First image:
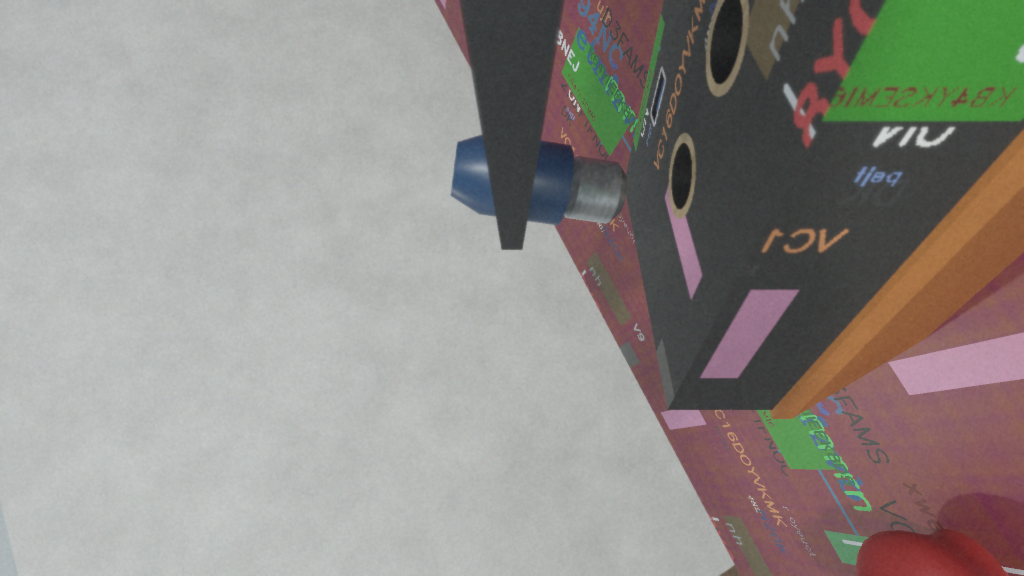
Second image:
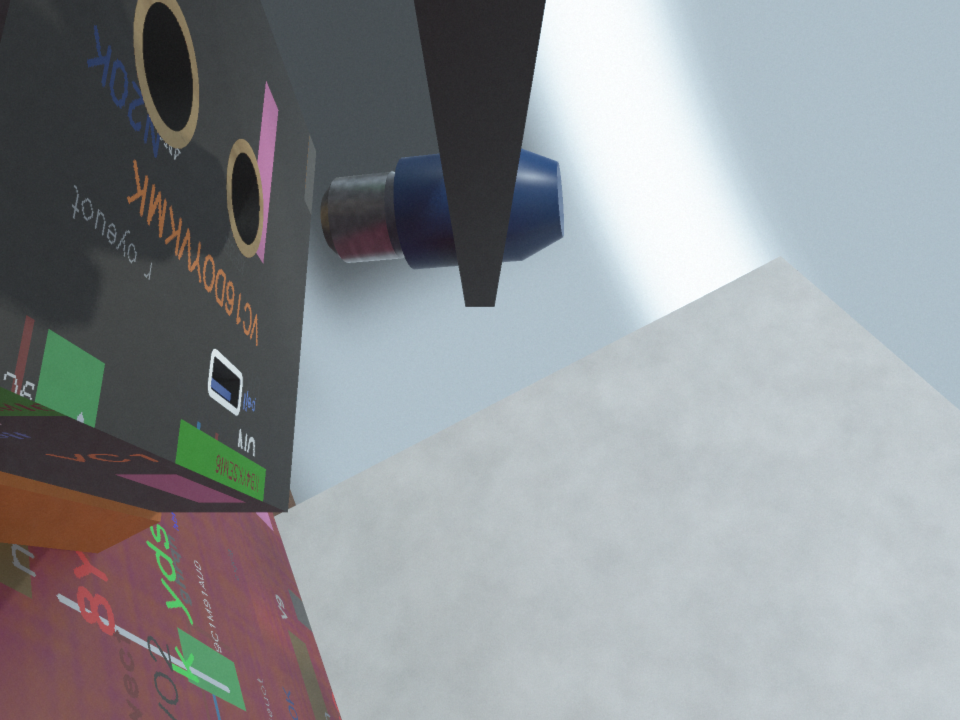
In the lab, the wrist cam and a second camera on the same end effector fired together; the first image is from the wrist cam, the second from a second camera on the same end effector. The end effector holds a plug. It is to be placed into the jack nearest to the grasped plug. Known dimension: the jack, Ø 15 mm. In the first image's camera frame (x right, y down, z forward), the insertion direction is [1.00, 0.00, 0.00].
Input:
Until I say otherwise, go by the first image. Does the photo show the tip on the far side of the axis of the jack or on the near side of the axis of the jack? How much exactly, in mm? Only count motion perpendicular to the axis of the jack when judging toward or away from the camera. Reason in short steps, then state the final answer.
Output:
The first image: tip at (619,194), jack at (681,176)
The second image: tip at (332,221), jack at (246,199)
Let g be the gap along the axis, d the offset away from the first image's camera, and s the offset downward in the first image
s ≈ 4.1 mm
In the first image it looks 13.9 mm out along the axis: 0.95 g + 0.3 d = 13.9
In the second image it looks 3.8 mm across the axis (down is positive): 0.98 d - 0.19 s = 3.8
Solving: g = 13.2 mm, d = 4.7 mm
Answer: 4.7 mm to the far side

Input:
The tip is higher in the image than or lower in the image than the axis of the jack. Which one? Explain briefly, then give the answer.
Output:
Tip at (619,194), jack at (681,176)
Gap along the axis ≈ 13.1 mm
Pushed straight in, it lands at (674,194)
Its miss has a component of 17.7 px toward the bottom of the picture
Scale that way ≈ 4.37 px/mm
Offset = 17.7 / 4.37 = 4.1 mm
Answer: Lower

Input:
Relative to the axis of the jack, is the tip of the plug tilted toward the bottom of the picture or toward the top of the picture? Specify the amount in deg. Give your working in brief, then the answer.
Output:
Tip at (619,194)
30 mm back along its center line: (495,175)
If it were straight, that would be at (493,194)
The difference has a component of 18.9 px toward the top of the picture
At about 4.34 px/mm, that's 18.9 / 4.34 = 4.4 mm
Its tail end leans asin(4.4 / 30) = 8° that way, so its tip points toward the bottom of the picture
Answer: 8° down

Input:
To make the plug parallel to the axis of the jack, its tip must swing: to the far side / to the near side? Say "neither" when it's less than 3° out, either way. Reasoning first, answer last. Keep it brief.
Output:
If it were straight, the plug would be seen about 79° from end-on
It's seen about 72° from end-on
Its tail end leans 79 - 72 = 7° to the near side, so its tip points to the far side
Answer: Near side
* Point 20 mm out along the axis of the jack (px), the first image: (593,176)
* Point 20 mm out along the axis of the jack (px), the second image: (367,199)
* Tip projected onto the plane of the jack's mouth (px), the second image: (256,221)
